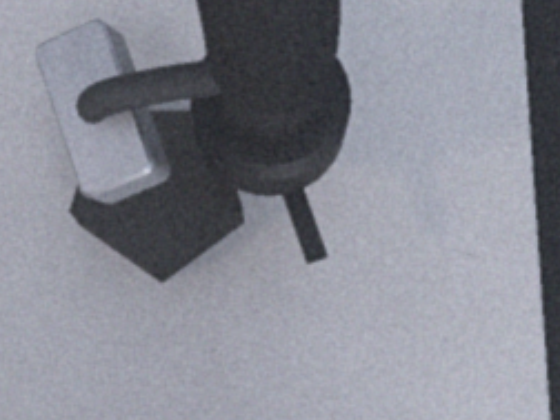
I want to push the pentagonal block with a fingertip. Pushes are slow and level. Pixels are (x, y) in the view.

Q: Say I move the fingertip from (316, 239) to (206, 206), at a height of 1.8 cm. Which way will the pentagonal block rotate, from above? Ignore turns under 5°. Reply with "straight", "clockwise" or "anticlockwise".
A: straight
